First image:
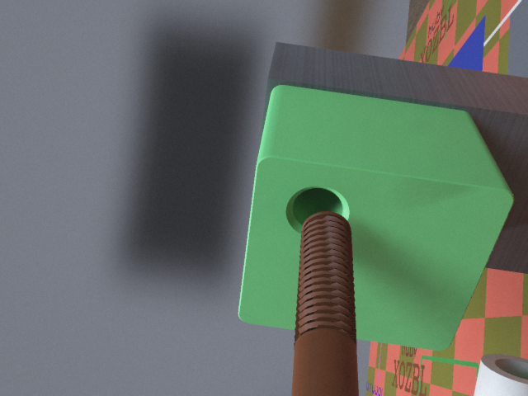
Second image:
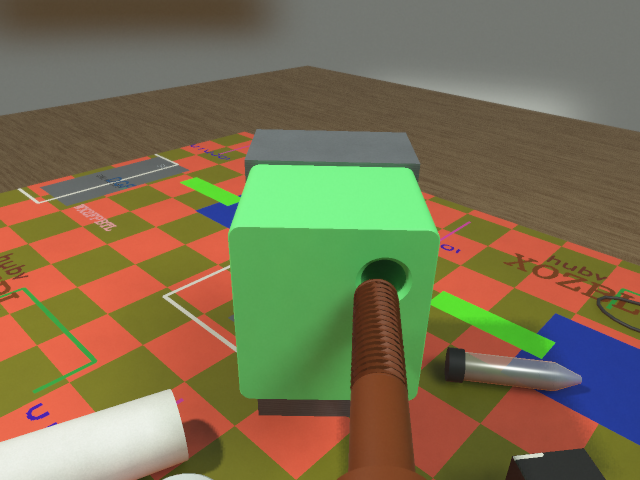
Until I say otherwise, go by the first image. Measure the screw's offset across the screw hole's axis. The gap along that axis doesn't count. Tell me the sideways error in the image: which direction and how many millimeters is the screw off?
Right, 3 mm

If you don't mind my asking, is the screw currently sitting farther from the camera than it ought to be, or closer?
farther

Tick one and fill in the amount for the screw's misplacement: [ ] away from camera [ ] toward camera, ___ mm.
Away from camera, 4 mm

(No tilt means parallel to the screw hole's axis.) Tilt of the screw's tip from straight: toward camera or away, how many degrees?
Toward, 4°

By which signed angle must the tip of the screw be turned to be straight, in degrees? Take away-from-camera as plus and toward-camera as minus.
+4°
